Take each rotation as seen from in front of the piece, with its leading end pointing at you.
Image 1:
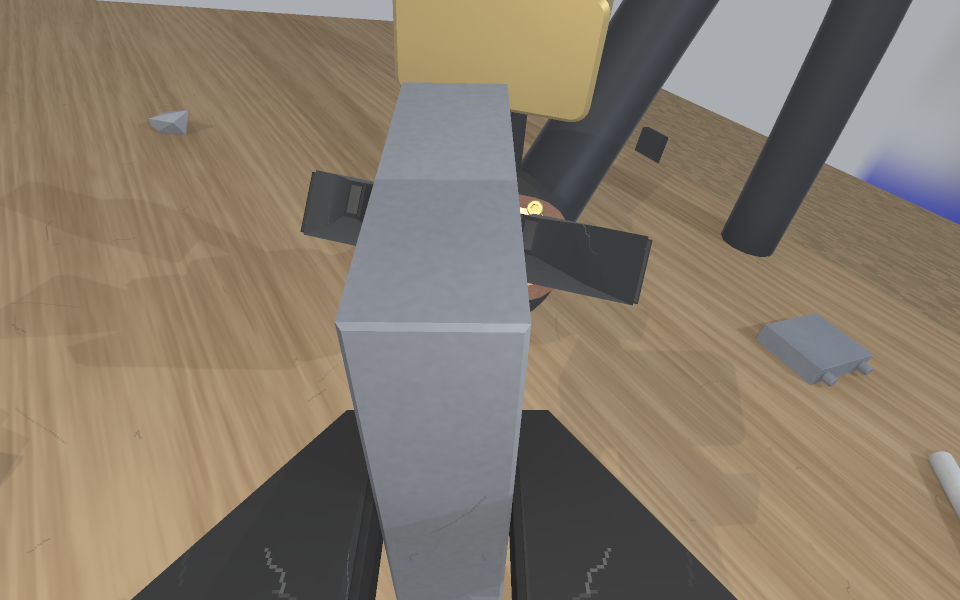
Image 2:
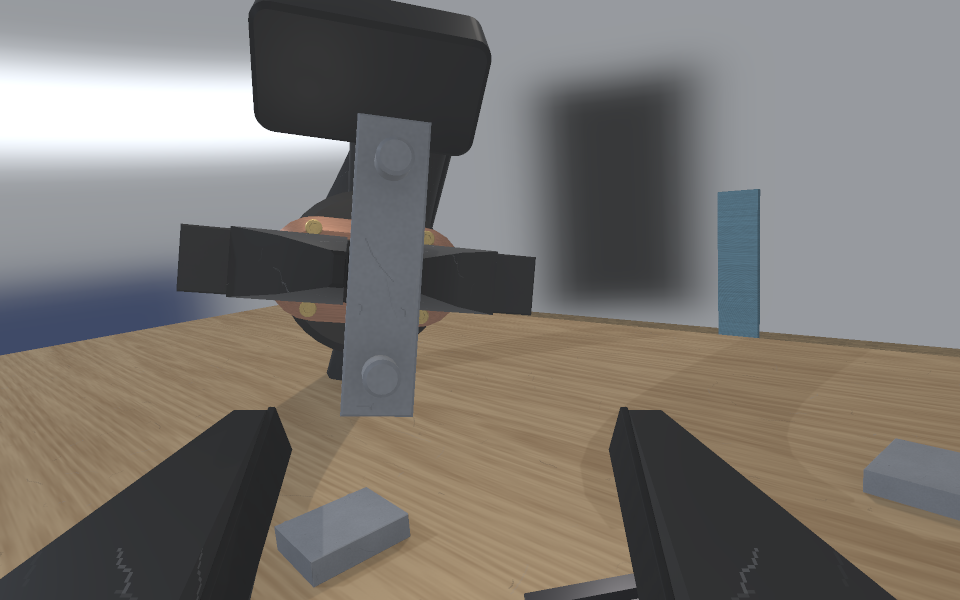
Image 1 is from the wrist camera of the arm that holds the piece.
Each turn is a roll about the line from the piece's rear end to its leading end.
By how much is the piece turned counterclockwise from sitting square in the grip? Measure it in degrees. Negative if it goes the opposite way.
1

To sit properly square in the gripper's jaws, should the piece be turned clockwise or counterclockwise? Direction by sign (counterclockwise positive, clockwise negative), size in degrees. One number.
-1
